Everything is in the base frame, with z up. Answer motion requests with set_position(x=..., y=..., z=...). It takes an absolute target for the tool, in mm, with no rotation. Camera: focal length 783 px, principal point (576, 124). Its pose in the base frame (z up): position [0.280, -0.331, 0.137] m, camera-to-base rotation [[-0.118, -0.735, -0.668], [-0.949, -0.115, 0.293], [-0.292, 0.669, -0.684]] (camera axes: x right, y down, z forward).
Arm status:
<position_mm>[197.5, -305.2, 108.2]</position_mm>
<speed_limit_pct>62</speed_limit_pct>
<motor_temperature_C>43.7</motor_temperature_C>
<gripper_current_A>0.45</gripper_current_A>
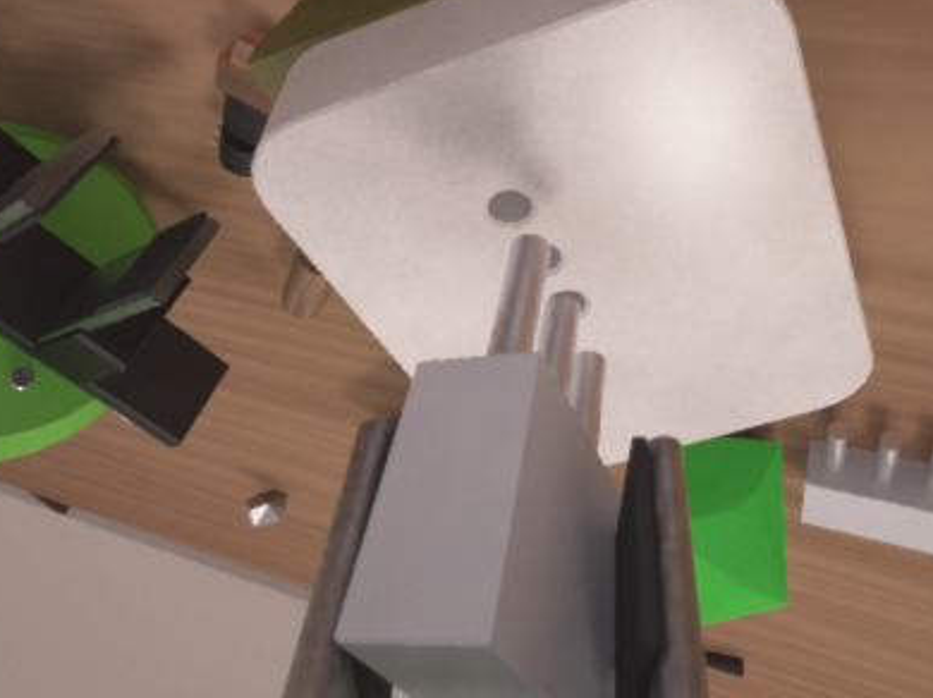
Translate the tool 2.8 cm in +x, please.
set_position(x=225.5, y=-305.2, z=108.2)
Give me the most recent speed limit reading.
62%
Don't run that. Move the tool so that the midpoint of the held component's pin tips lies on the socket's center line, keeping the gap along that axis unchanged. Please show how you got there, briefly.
Now at [197.5, -305.2, 108.2]
Move by [-11.6, 3.5, 2.6]
x: 197.5 - 11.6 = 185.9
y: -305.2 + 3.5 = -301.7
z: 108.2 + 2.6 = 110.8
Answer: set_position(x=185.9, y=-301.7, z=110.8)
